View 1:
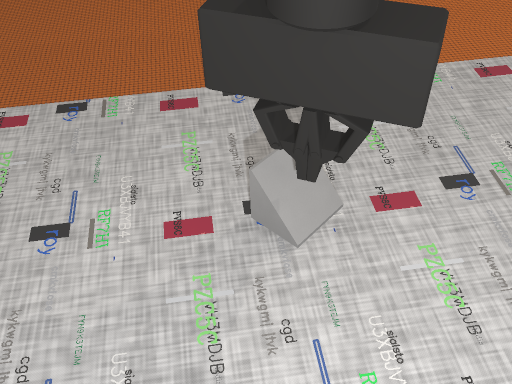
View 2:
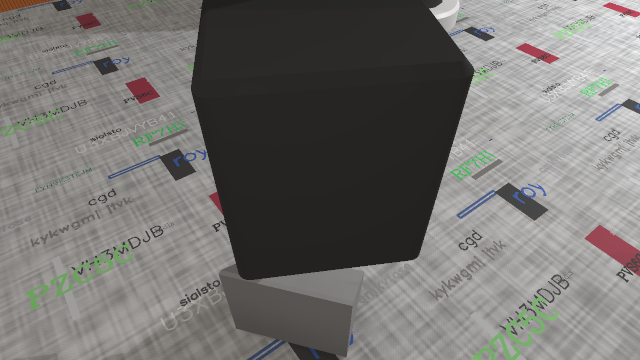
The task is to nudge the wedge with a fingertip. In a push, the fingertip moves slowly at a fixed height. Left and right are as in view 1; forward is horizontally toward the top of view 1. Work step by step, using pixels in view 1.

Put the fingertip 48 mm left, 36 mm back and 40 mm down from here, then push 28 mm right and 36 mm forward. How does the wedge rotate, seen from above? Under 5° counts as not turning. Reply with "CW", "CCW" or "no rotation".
Center of mass: (291, 191)
Path: (240, 252) to (280, 212)
The line of the push goes through the center of mass.
That leaves almost no lever to turn it.
Answer: no rotation
